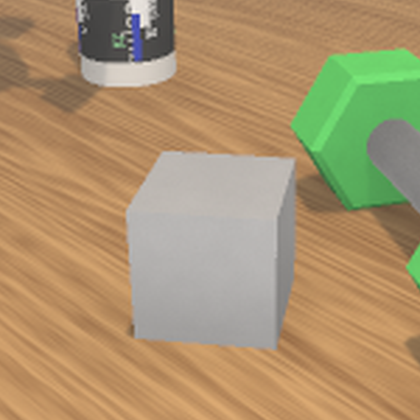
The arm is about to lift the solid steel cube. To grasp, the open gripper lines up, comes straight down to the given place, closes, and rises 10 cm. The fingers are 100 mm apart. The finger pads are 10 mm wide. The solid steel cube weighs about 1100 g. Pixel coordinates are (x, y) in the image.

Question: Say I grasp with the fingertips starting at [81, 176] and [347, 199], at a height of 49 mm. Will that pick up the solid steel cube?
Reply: Yes
